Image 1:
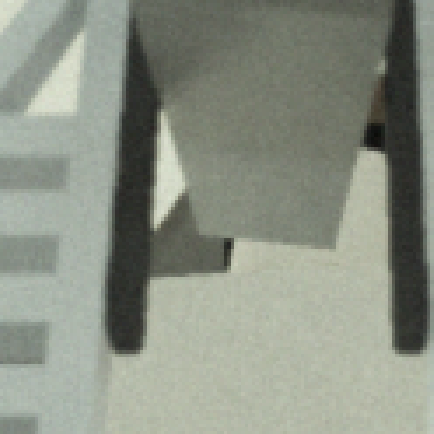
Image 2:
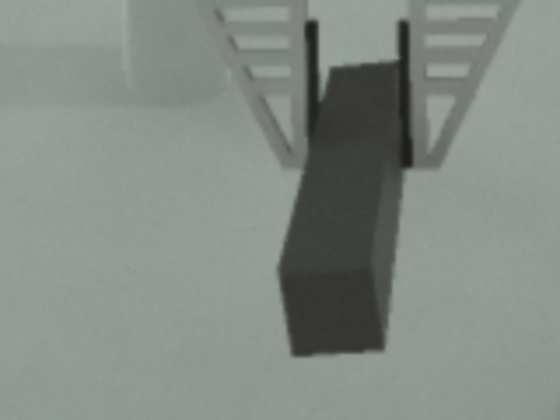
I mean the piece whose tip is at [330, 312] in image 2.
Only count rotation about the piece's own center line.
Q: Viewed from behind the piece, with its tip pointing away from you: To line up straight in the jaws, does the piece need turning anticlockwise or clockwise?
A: Anticlockwise

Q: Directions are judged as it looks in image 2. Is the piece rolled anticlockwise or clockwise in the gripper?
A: Anticlockwise

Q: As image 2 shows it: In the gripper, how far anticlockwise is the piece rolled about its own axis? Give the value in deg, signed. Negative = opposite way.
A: 6

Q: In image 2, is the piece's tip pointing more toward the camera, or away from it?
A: Toward
